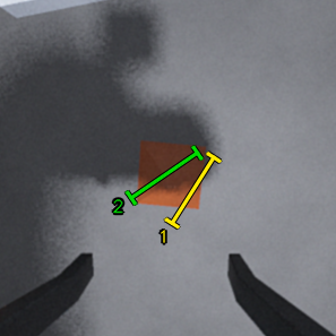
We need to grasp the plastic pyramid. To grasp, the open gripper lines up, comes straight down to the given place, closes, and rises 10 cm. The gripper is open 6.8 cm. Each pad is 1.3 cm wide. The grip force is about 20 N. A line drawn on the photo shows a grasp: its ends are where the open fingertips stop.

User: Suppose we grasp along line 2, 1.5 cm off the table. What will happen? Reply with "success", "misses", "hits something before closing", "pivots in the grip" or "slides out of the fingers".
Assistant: slides out of the fingers
